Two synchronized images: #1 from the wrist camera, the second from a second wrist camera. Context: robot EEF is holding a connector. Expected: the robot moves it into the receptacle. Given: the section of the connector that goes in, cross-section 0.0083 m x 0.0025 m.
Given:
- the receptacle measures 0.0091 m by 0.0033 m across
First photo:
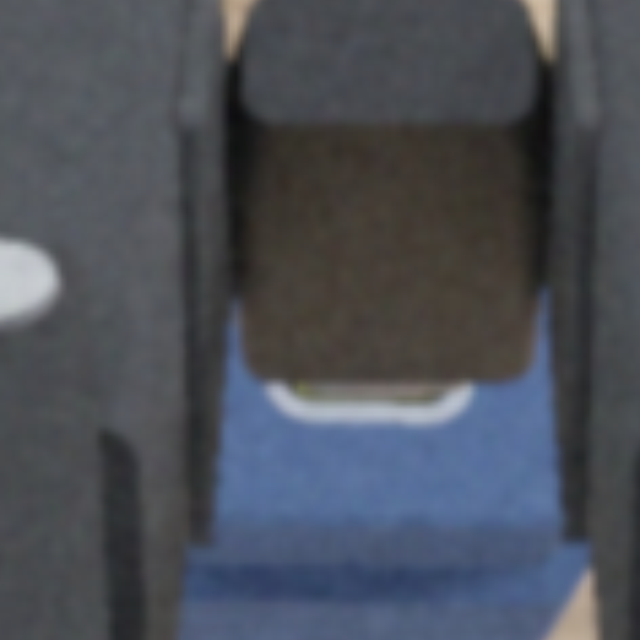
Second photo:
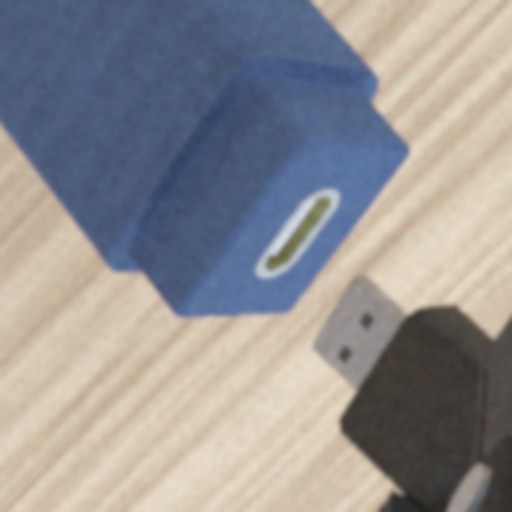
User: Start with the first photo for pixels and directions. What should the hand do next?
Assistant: Tilt the connector's tail end 7° right and 2° closer to the camera, pivoting on its tip. Shift the connector 0.9 mm left and 2.8 mm farther from the camera. Then slide it straight in.
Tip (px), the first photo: [388, 372]
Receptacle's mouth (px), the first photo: [369, 374]
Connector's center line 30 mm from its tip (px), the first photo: [389, 89]
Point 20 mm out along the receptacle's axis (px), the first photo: [410, 237]
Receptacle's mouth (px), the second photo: [297, 233]
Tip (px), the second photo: [338, 311]
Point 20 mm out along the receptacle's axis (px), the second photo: [432, 398]
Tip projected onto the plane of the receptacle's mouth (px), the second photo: [275, 233]
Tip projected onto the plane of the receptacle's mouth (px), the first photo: [370, 430]
